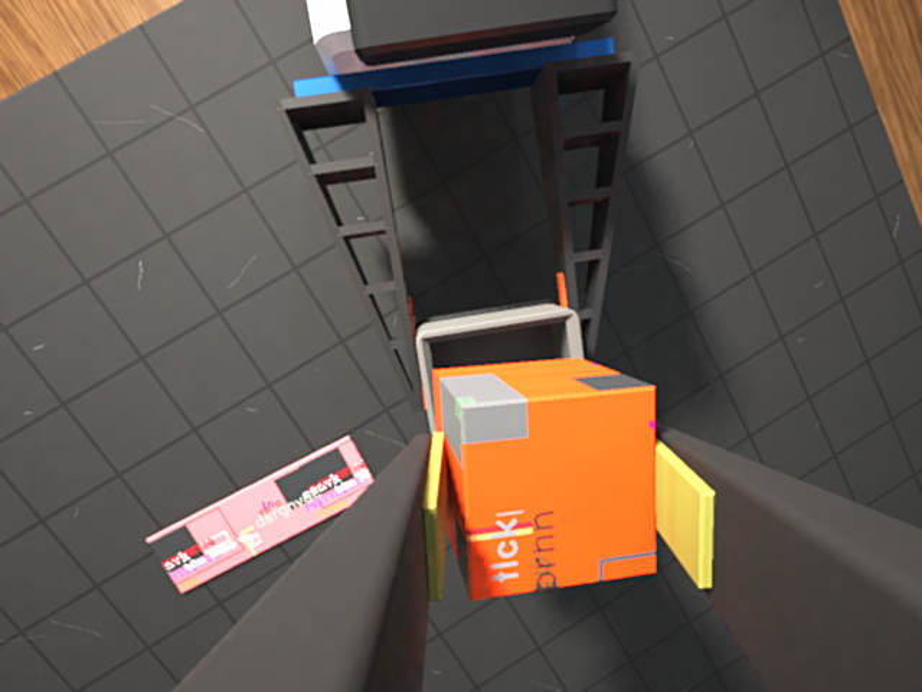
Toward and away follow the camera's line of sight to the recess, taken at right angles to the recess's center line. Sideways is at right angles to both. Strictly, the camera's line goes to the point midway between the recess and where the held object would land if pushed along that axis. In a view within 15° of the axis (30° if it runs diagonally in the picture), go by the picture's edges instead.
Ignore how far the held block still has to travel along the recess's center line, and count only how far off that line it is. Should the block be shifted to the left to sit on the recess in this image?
No

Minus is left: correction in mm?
4.5 mm

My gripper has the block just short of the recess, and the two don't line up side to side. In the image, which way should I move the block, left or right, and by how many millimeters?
Right, 4.5 mm

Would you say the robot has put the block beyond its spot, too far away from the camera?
Yes

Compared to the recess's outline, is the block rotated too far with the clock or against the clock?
with

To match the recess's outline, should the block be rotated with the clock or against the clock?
against

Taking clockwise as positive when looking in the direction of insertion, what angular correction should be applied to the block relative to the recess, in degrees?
-6°

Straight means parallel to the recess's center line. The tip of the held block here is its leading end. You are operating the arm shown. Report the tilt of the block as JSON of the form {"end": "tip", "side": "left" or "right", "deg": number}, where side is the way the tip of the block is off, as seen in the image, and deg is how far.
{"end": "tip", "side": "left", "deg": 6}

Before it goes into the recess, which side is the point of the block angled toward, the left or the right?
It's angled toward the left.
